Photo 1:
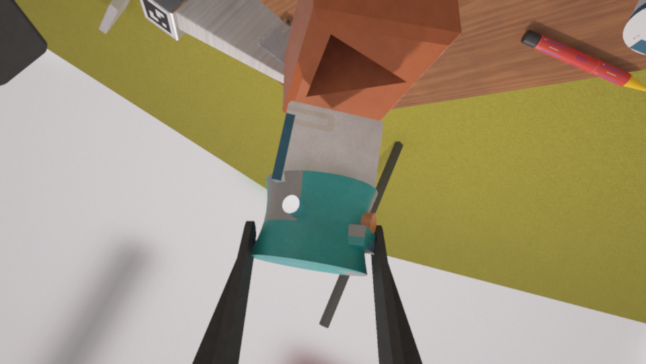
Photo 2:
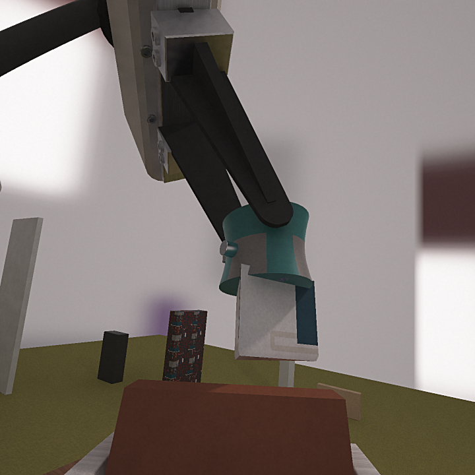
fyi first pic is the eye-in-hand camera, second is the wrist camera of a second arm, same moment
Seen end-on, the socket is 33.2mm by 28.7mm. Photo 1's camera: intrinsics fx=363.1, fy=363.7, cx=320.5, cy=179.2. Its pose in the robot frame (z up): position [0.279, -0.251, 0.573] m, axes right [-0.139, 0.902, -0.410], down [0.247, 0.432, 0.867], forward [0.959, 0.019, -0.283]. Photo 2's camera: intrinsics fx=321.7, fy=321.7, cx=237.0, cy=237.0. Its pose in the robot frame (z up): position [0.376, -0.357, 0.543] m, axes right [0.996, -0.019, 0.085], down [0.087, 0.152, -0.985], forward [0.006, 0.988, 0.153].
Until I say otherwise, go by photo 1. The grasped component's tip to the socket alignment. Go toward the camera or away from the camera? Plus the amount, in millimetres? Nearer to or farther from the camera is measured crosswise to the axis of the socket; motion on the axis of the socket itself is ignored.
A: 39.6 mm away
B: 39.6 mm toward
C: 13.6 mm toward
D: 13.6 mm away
C

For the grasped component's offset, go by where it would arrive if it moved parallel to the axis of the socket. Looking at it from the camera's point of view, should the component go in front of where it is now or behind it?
front

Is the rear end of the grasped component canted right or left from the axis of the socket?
left

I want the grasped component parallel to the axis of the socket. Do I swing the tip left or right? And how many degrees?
9° left

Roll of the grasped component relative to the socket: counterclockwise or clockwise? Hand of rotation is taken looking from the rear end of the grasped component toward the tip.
counterclockwise

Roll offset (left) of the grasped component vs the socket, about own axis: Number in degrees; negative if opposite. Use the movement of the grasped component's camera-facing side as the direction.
+35

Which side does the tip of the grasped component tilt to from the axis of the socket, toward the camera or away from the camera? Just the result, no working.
away

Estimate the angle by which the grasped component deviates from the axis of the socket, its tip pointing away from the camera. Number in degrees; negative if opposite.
+3

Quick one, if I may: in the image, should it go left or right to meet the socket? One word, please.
right
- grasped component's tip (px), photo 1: (332, 122)
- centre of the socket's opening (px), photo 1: (347, 74)
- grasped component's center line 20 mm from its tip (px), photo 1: (322, 179)
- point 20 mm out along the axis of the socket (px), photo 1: (349, 137)
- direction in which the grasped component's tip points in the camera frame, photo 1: [0.17, -0.94, 0.31]
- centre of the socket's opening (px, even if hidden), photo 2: (214, 390)
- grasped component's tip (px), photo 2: (263, 359)
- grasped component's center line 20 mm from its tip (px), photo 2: (263, 294)
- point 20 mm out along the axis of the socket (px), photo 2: (220, 324)
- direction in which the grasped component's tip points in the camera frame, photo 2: [-0.04, 0.92, -0.39]
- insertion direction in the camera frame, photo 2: [-0.05, 0.84, -0.54]
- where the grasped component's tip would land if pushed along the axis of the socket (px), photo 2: (263, 392)
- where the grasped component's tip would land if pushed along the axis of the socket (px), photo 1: (332, 96)
